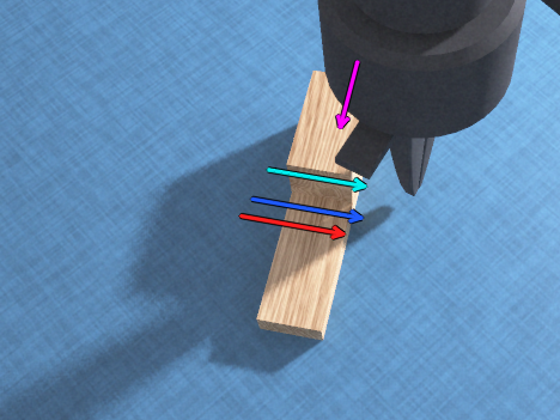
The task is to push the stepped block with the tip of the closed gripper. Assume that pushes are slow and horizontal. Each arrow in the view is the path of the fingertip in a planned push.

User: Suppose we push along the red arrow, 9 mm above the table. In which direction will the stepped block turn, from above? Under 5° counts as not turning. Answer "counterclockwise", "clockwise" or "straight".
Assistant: counterclockwise
